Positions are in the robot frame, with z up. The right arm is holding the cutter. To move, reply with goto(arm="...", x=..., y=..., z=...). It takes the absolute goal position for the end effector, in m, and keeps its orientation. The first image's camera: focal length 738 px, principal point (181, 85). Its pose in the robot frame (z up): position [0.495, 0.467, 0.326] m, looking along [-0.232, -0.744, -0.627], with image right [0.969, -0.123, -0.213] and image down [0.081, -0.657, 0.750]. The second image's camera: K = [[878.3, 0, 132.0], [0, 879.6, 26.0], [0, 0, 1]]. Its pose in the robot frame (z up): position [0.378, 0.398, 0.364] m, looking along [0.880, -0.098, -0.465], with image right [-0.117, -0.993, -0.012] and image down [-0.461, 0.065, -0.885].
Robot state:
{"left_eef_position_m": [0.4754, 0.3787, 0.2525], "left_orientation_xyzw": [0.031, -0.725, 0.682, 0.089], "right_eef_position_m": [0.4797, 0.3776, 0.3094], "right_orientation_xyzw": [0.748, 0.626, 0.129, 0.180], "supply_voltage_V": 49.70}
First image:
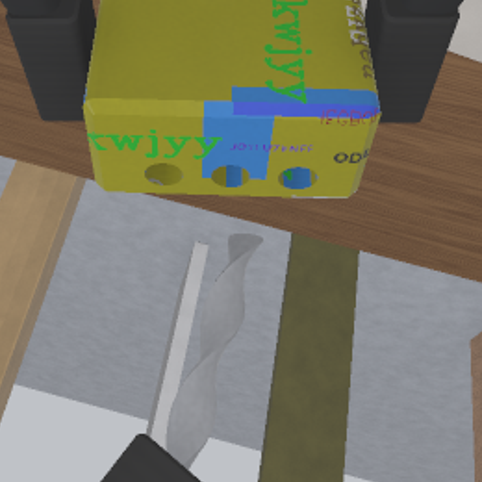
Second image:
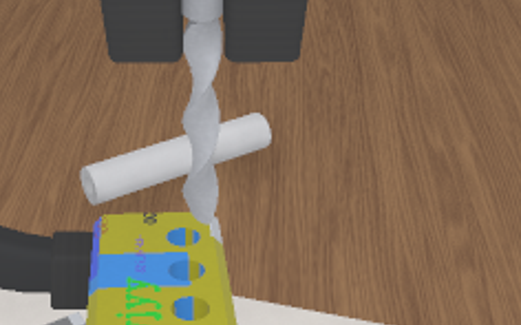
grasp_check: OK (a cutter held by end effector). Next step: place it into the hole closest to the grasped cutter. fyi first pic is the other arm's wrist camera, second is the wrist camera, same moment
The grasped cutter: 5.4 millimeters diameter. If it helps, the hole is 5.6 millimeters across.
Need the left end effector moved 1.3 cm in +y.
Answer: goto(arm="left", x=0.4754, y=0.3917, z=0.2525)
